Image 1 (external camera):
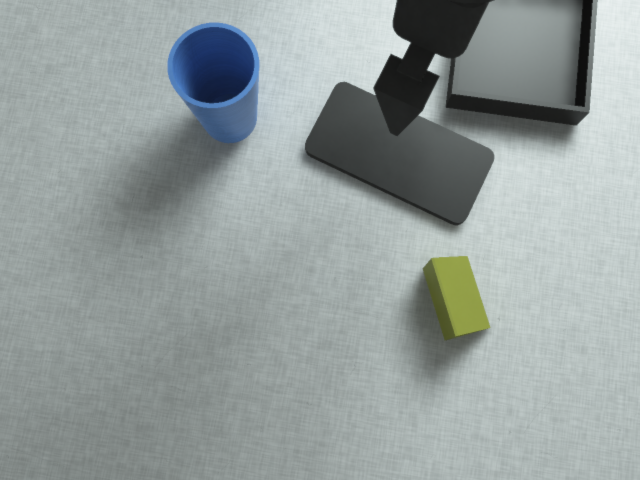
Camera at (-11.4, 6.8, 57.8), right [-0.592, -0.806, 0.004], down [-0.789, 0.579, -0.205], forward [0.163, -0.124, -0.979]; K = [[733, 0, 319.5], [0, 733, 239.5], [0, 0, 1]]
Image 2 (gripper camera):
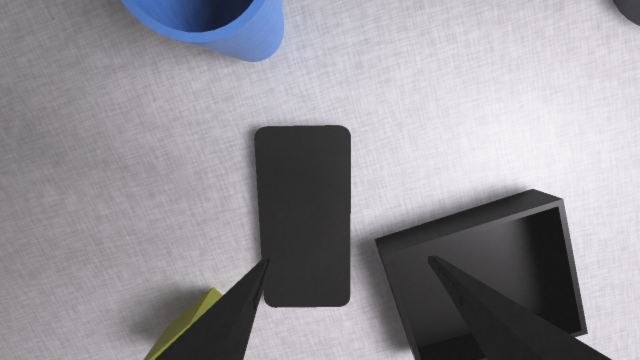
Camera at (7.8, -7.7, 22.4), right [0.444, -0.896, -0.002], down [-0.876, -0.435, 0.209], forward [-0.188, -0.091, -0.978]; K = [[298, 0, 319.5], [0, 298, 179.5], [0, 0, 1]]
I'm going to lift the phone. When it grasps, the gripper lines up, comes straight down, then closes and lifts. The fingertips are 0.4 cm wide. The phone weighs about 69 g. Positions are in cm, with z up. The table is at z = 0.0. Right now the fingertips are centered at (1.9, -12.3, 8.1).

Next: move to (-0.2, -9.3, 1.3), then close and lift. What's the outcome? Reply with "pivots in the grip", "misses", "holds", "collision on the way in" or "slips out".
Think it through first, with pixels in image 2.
Open fingertips: (237, 225) and (346, 224)
Their height above the table: 1.3 cm
Way in: clear.
Between the pads: nothing. They close 0.4 cm short of it.
Answer: misses

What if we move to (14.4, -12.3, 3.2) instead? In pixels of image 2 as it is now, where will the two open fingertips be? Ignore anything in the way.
(370, 52) and (505, 49)

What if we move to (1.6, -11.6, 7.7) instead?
(259, 258) and (412, 256)

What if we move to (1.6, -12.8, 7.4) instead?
(279, 265) and (428, 262)

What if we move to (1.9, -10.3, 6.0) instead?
(246, 230) and (385, 227)

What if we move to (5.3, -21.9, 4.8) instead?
(439, 255) and (567, 253)

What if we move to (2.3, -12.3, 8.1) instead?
(274, 255) and (431, 253)

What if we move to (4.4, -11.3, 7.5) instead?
(276, 210) and (432, 207)
